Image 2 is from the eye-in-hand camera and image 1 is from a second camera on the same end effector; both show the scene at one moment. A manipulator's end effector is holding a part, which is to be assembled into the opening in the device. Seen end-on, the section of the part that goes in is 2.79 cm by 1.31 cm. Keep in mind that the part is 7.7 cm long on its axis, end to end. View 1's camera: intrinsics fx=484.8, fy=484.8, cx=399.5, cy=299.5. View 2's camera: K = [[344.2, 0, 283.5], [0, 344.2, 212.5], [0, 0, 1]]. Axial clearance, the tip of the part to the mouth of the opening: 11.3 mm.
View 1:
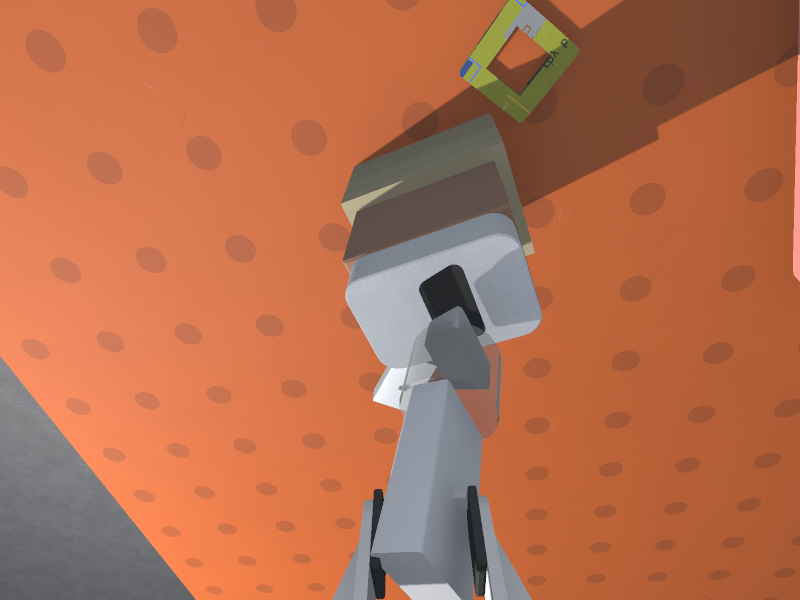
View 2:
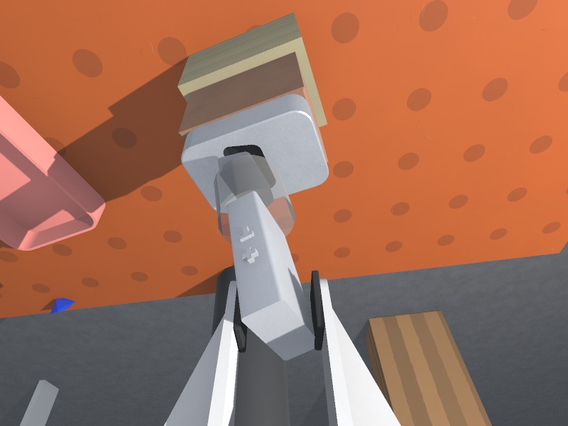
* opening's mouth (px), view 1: (451, 306)
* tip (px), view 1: (458, 339)
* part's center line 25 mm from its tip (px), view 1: (450, 397)
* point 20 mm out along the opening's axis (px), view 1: (454, 343)
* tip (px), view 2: (246, 175)
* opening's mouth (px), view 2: (252, 170)
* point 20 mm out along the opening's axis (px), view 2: (251, 198)
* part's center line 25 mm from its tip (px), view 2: (255, 211)
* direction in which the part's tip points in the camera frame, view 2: [-0.21, -0.62, 0.75]
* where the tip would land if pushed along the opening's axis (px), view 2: (246, 160)
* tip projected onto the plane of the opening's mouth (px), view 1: (457, 319)
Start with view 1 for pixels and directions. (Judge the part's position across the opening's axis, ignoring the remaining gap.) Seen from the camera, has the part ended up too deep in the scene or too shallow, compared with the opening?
Too deep
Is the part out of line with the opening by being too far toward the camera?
No
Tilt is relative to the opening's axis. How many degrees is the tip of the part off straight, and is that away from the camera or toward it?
3°, toward the camera
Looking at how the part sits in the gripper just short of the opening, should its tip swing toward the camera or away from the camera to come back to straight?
Its tip should swing 3° away from the camera.
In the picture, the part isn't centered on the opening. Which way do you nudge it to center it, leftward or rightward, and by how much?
Leftward, 1.6 mm
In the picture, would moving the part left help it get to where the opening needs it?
Yes
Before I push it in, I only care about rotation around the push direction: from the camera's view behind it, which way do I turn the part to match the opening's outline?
Clockwise
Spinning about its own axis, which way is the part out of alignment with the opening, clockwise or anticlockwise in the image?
It's out anticlockwise.
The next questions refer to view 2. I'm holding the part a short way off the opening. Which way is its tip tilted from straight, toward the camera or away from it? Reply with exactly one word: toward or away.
away
